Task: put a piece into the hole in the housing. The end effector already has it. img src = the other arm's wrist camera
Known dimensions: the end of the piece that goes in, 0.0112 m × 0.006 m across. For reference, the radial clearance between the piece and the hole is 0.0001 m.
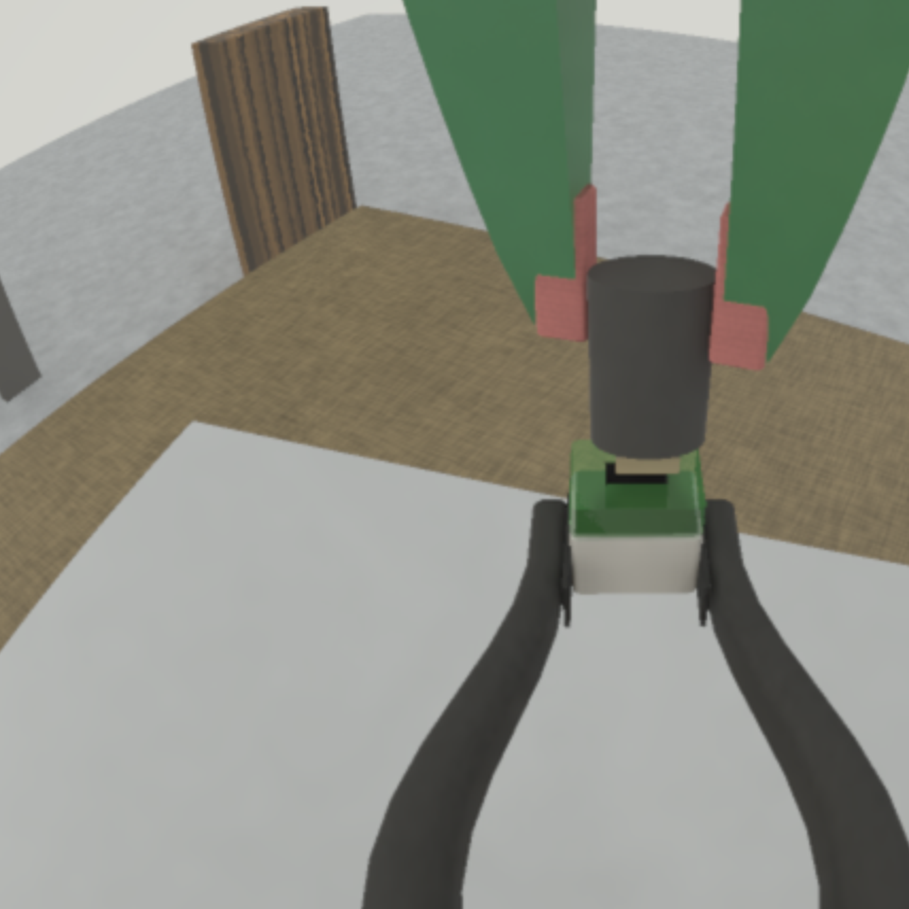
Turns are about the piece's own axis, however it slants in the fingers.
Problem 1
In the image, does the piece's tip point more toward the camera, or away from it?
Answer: away
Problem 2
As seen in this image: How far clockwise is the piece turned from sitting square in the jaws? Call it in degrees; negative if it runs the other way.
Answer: -16
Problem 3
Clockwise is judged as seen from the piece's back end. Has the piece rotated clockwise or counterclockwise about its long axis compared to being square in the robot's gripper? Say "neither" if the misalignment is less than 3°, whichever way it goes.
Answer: counterclockwise
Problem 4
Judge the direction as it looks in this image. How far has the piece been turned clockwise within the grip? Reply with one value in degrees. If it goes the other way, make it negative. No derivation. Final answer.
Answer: -16
